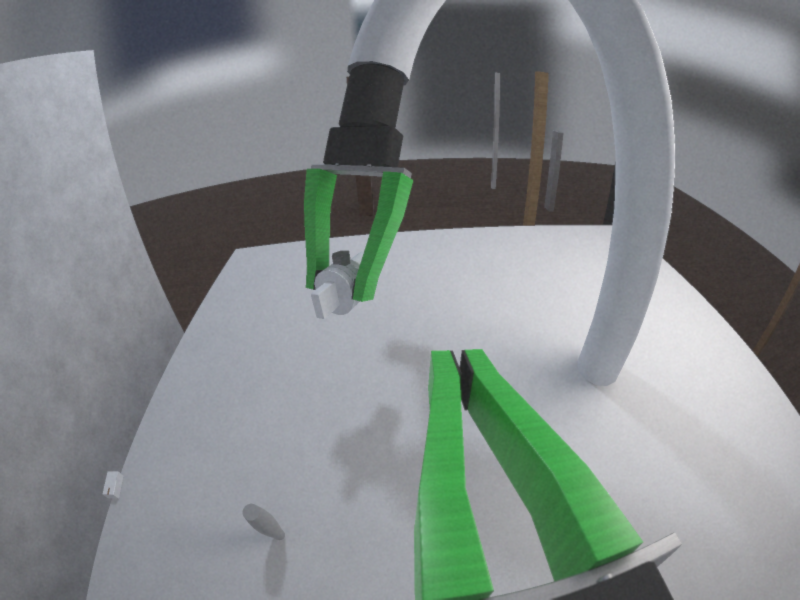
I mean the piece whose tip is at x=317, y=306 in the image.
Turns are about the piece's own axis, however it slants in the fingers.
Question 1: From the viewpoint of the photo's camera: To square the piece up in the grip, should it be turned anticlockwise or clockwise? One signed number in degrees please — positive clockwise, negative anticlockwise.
7
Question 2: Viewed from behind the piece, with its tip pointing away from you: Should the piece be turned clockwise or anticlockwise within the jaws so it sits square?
anticlockwise
